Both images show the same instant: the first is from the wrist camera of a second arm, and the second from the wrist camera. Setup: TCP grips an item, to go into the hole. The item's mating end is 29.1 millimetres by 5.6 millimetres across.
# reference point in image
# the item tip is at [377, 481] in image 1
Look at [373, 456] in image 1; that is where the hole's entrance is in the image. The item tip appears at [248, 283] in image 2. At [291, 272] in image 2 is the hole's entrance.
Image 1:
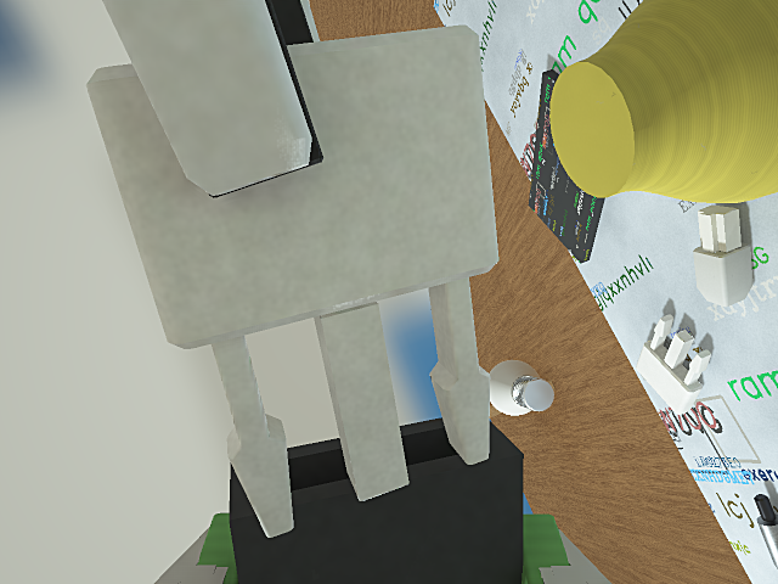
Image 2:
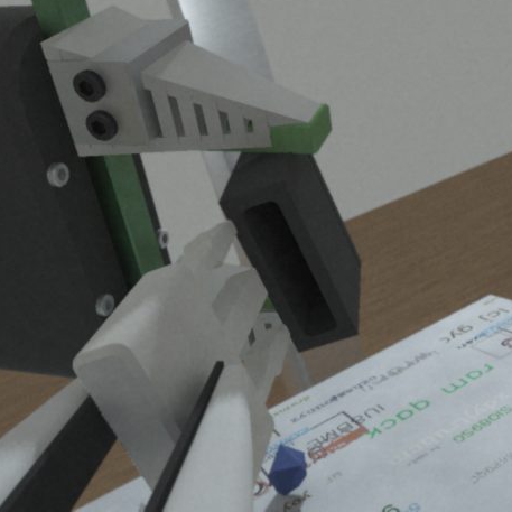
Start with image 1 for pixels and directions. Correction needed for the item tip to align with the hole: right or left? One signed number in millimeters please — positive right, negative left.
-0.3

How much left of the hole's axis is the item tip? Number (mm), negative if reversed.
-0.3

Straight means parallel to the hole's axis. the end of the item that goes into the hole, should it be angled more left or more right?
left

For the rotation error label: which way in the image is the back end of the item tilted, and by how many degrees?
Left, 6°

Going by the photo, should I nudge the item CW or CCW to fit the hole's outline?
Nudge it 2° CW.

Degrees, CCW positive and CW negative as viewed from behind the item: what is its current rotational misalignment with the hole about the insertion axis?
2°

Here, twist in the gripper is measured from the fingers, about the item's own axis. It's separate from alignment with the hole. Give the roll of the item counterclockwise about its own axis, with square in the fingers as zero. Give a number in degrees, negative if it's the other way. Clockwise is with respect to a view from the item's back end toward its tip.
23

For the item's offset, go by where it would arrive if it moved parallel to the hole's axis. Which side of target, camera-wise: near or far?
Near.

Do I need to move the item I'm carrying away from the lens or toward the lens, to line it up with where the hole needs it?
I need to move it away from the lens.

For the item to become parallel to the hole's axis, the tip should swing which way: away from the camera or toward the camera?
toward

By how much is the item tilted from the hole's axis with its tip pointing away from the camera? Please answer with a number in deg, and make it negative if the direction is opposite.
4

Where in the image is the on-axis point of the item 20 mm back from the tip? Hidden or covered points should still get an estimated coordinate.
[346, 321]

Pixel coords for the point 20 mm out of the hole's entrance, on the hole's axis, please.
[362, 309]

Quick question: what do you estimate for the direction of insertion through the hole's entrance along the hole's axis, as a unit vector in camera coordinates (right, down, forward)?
[0.06, 0.97, 0.24]

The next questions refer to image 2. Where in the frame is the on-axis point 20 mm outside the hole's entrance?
[278, 339]

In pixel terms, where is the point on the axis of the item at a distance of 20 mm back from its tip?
[216, 343]

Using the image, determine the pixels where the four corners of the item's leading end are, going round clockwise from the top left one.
[204, 229], [230, 219], [291, 335], [265, 344]

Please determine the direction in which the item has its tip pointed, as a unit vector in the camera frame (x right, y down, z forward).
[0.09, -0.36, 0.93]

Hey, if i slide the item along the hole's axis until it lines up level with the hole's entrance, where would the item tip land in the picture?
[250, 278]

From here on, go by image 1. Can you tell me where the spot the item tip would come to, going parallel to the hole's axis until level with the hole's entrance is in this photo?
[378, 494]
